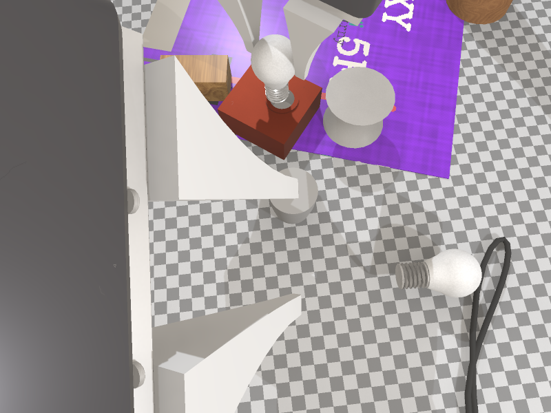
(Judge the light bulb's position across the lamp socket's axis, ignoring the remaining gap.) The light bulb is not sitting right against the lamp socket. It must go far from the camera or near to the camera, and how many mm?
Near to the camera, by 2 mm.
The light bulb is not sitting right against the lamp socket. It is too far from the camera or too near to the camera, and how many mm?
Too far from the camera, by 2 mm.
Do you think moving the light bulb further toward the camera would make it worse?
No
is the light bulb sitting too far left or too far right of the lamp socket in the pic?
too far left
